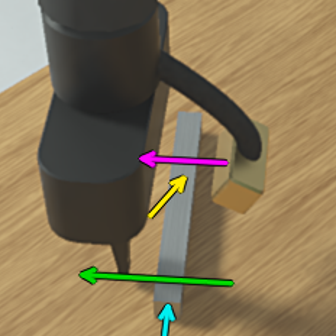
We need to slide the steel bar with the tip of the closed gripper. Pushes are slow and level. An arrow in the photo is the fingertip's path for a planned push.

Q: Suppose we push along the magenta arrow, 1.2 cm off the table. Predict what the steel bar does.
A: It slides, and turns counterclockwise by about 25° (seen from above).
